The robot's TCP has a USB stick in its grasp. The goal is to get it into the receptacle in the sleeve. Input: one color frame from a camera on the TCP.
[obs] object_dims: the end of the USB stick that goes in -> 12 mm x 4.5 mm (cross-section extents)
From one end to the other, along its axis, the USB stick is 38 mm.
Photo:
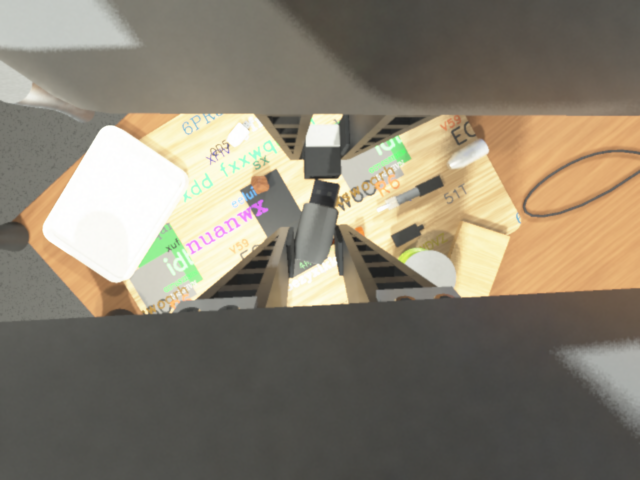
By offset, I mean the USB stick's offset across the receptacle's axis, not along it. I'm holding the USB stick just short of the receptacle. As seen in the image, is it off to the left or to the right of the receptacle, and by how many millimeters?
To the right, 2.4 mm
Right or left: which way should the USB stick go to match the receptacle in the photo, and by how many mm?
Left, 2.4 mm
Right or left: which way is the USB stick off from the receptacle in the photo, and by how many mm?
Right, 2.4 mm
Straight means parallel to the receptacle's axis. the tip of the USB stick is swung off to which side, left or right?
right
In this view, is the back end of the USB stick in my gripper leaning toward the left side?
Yes
